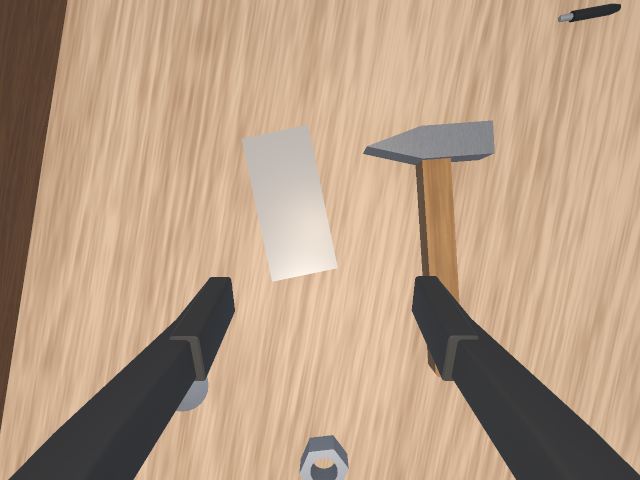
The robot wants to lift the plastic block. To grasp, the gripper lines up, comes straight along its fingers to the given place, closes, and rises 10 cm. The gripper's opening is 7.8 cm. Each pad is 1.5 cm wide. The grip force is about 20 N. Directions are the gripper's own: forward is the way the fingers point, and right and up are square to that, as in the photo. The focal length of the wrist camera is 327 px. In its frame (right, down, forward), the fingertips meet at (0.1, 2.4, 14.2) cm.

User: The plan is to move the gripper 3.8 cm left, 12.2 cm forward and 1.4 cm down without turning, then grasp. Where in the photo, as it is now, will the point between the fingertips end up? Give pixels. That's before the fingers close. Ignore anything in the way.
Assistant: (275, 229)

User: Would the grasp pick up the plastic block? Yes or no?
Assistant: No
